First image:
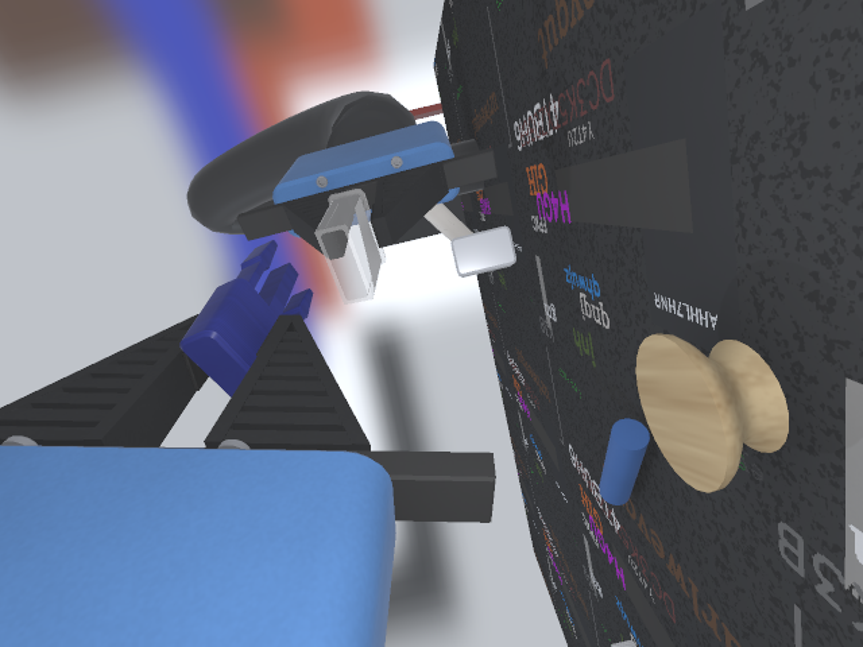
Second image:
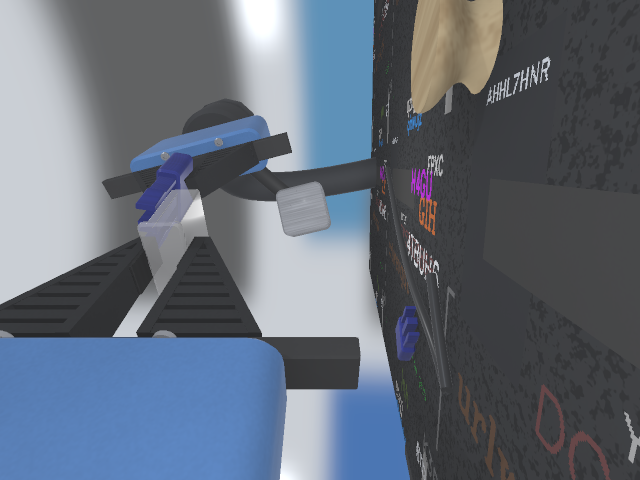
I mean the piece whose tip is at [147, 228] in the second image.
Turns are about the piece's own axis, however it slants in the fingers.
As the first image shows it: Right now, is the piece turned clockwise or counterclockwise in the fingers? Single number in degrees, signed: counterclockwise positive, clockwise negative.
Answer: 25
